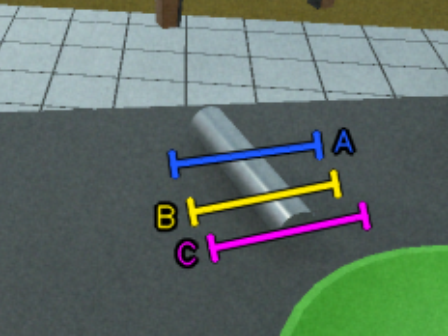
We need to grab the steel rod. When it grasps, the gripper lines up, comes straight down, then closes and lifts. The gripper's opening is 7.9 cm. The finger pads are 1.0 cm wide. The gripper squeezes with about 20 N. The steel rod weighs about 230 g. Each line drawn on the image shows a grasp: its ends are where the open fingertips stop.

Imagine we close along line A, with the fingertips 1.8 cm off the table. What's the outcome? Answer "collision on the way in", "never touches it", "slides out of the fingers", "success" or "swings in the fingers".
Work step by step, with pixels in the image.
Open fingertips: (173, 164) and (318, 145)
Way in: clear.
The fingers overlap it by 0.2 cm from their tips.
They meet a corner or a slope.
That's too steep for friction to hold.
Answer: slides out of the fingers
